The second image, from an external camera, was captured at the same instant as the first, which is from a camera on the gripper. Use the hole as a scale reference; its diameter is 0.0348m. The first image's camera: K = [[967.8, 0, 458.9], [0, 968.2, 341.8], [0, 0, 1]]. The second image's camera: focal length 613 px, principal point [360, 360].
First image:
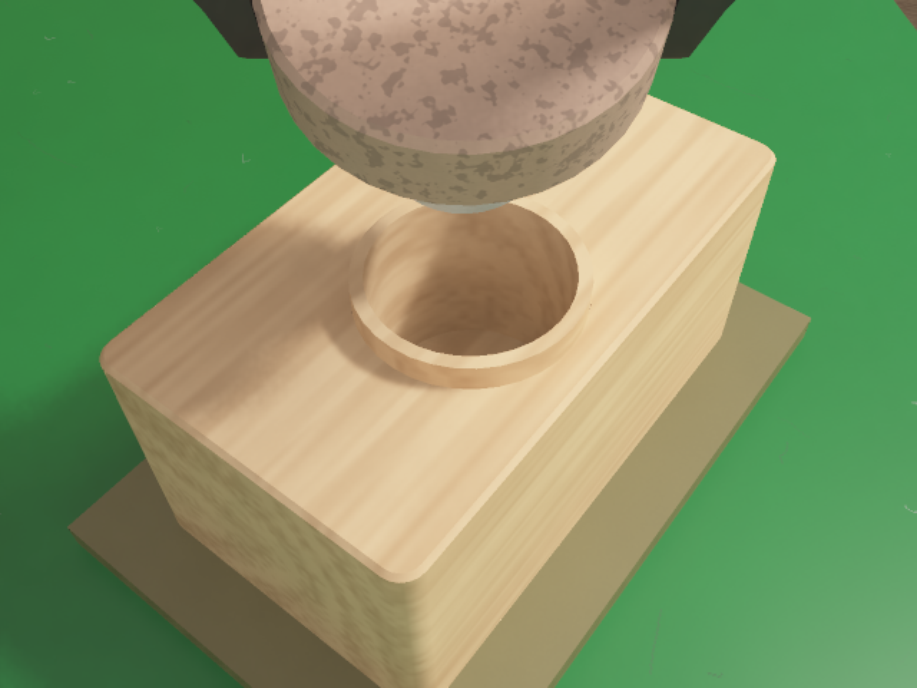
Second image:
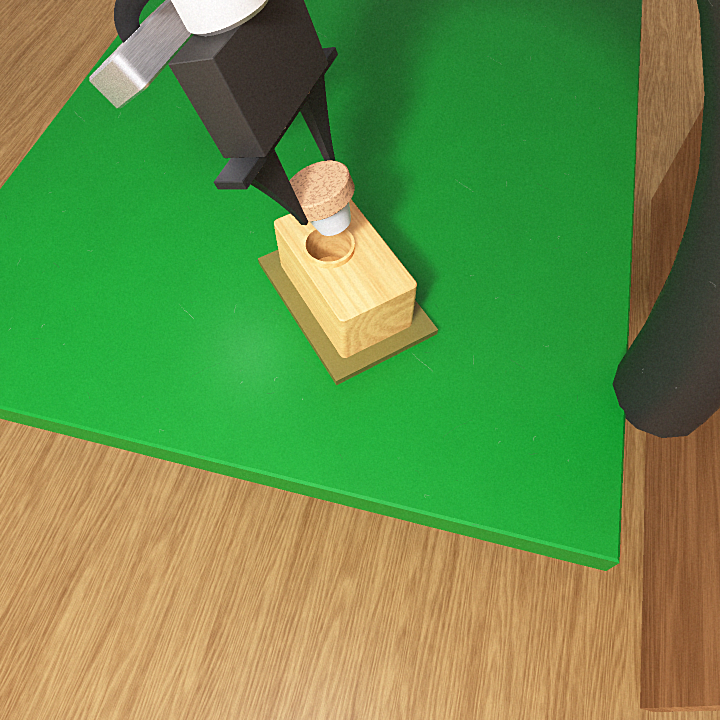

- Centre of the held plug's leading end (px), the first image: [463, 135]
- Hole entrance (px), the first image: [470, 271]
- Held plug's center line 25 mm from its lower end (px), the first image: [463, 26]
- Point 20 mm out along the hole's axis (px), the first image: [470, 176]
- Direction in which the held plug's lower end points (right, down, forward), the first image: [0.00, 0.32, 0.95]
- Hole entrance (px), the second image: [328, 243]
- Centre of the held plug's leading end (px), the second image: [334, 223]
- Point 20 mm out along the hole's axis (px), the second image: [327, 225]
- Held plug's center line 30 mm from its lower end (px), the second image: [319, 190]
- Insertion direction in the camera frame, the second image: [0.00, 0.51, 0.86]
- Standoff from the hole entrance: 23 mm
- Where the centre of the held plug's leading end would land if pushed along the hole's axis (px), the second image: [335, 244]
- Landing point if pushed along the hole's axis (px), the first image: [464, 247]
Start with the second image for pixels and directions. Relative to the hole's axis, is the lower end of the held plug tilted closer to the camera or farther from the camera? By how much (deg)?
Closer, 8°
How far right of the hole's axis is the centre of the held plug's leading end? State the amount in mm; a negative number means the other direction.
5
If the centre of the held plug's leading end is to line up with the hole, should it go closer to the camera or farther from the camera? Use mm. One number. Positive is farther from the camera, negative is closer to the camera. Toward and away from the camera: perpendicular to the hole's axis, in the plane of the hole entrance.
2
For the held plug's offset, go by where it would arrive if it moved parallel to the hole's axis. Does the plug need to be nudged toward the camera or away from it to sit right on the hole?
Away from it
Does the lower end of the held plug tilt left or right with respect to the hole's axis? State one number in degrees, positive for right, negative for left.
18
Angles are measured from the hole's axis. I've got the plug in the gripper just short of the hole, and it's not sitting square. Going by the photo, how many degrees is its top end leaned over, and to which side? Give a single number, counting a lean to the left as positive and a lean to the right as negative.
18°
